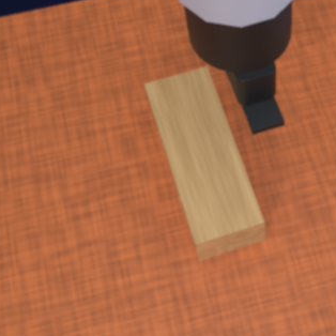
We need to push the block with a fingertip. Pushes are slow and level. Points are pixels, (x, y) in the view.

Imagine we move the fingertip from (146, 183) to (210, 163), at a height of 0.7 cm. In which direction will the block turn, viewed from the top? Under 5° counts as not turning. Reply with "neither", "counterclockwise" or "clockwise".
neither
